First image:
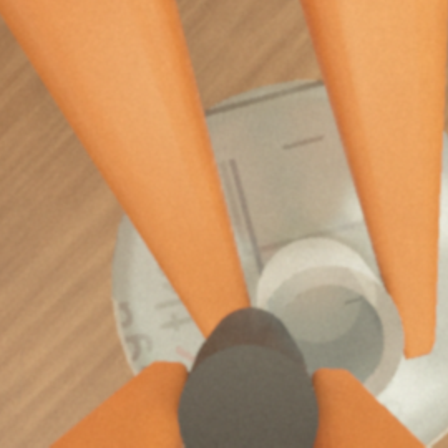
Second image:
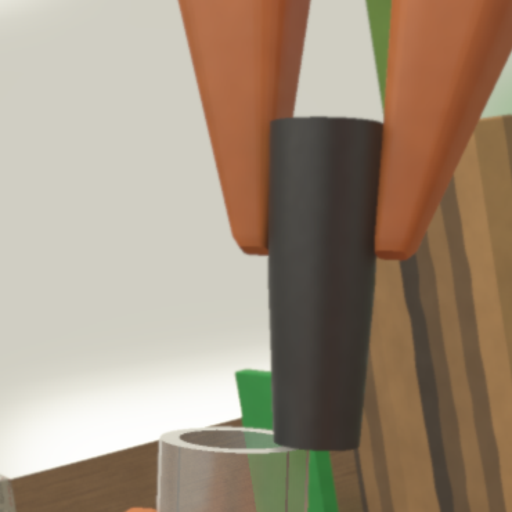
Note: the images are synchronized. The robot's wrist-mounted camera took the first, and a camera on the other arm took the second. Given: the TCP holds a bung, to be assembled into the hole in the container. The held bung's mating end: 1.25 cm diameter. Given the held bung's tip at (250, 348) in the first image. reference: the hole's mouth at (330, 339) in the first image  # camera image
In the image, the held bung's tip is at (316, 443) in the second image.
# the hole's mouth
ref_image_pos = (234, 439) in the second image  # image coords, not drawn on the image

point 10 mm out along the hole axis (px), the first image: (334, 353)
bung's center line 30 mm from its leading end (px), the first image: (248, 399)
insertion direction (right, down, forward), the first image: [0.04, 0.05, 1.00]
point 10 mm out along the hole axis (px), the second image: (236, 355)
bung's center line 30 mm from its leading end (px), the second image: (324, 187)
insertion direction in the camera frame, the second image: [-0.03, 1.00, -0.01]
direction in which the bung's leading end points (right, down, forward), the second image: [-0.03, 1.00, -0.01]
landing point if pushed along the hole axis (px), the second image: (316, 444)
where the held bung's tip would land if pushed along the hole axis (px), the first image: (250, 348)

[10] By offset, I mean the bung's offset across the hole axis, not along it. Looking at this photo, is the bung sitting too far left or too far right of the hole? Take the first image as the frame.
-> It's sitting too far left.

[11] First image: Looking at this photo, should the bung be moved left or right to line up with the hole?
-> It should be moved right.

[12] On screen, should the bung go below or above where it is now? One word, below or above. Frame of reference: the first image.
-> above

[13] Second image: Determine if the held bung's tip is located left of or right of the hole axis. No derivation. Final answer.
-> right

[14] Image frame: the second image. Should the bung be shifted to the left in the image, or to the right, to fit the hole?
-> It should be shifted to the left.
